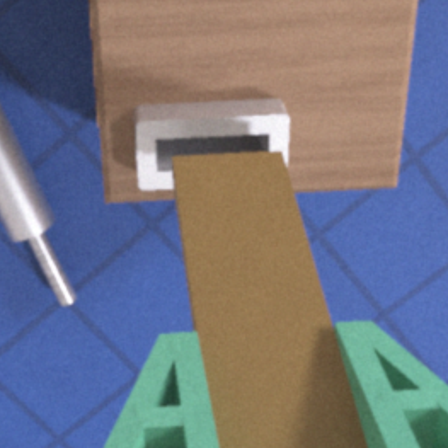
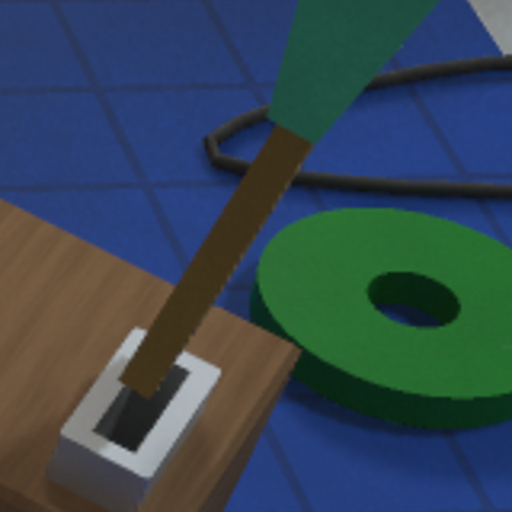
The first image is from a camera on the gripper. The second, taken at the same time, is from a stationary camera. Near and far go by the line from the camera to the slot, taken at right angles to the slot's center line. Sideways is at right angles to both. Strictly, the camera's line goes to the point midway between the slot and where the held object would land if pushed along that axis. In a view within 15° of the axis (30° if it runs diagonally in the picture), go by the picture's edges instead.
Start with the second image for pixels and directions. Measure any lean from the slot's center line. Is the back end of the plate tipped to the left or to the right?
right

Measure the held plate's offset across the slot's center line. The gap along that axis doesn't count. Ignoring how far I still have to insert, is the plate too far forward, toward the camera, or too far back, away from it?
It's too far back.
